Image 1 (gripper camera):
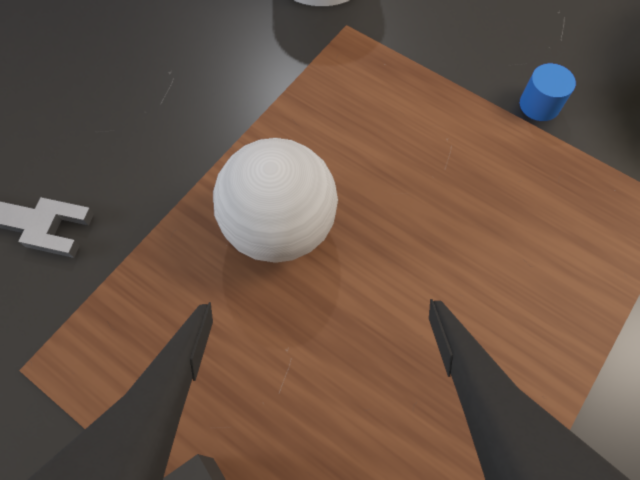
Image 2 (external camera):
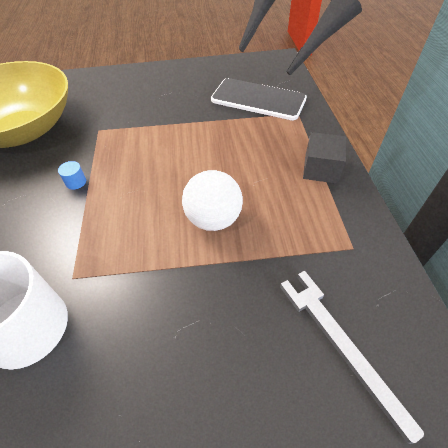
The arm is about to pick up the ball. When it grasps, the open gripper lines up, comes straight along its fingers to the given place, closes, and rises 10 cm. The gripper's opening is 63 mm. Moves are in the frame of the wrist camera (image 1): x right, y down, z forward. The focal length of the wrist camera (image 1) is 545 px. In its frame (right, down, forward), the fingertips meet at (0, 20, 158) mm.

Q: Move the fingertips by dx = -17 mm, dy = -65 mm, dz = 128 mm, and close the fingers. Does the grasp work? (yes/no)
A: no
